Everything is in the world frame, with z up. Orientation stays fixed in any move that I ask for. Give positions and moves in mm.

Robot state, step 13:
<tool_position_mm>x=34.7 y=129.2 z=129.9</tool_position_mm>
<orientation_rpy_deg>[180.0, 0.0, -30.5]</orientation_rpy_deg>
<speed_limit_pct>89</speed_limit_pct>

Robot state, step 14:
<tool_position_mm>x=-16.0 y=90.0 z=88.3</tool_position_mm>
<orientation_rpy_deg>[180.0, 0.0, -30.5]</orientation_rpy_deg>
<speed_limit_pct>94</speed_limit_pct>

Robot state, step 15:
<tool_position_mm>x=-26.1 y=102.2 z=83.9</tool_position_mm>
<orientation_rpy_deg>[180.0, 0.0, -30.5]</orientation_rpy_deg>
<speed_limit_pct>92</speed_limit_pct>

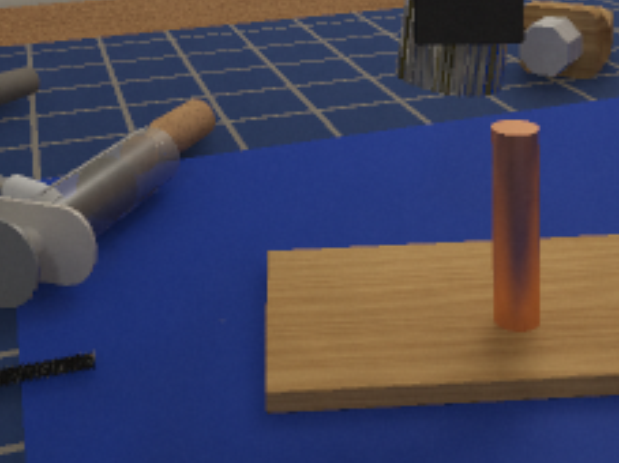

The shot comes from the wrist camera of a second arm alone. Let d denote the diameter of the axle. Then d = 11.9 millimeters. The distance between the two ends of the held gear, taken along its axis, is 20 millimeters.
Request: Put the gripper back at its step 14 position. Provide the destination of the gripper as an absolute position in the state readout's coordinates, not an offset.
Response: x=-16.0 y=90.0 z=88.3
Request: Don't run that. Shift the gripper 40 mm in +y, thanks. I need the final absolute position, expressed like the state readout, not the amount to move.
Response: x=-26.1 y=142.2 z=83.9
